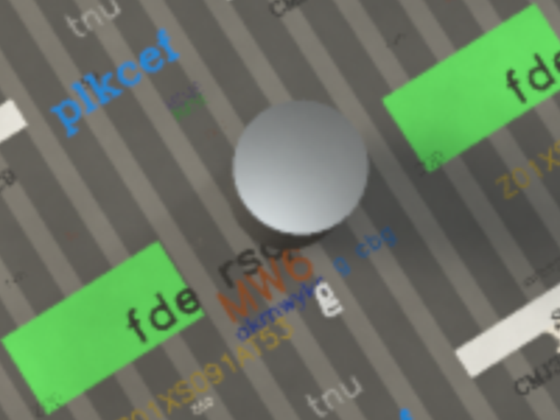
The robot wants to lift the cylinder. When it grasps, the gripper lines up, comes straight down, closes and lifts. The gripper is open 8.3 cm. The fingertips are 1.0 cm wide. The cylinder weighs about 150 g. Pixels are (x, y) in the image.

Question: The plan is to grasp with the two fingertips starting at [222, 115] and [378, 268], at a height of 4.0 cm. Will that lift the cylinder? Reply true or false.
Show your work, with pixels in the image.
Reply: Way in: clear.
The fingers overlap it by 5.2 cm from their tips.
Width at the pads: 4.7 cm
Once gripped, the pads press on it head-on.
Weight: about 150 g
Center of mass: [293, 179], 0.1 cm horizontally from the middle of where it's gripped
The pads can hold that.
Answer: true
